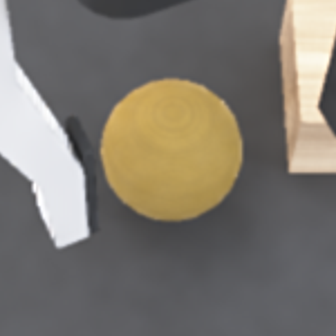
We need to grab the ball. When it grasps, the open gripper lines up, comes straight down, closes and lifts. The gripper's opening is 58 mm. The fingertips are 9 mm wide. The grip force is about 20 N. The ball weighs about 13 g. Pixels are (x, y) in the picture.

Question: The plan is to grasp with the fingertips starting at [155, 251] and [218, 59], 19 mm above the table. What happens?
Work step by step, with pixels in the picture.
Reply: Way in: clear.
The fingers overlap it by 16 mm from their tips.
Width at the pads: 34 mm
Once gripped, the pads press on it about 10° from head-on.
Weight: about 13 g
Center of mass: [171, 150], 4 mm horizontally from the middle of where it's gripped
The pads can hold that.
Answer: It's held firmly, and lifts cleanly.
